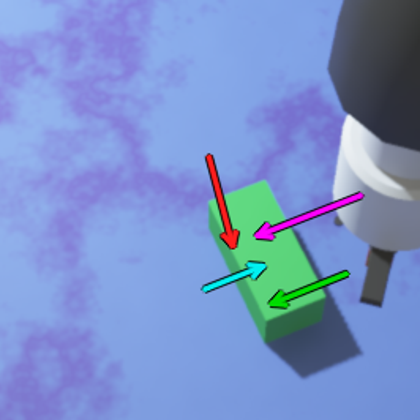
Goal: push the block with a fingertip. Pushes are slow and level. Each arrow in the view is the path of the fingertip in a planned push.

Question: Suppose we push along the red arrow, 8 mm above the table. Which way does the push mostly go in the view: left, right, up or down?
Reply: down

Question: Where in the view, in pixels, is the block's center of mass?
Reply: (264, 261)

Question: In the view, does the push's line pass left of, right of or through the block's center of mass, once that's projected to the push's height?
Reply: Left of it

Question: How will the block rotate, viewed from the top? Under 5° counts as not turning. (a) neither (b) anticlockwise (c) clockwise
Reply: b
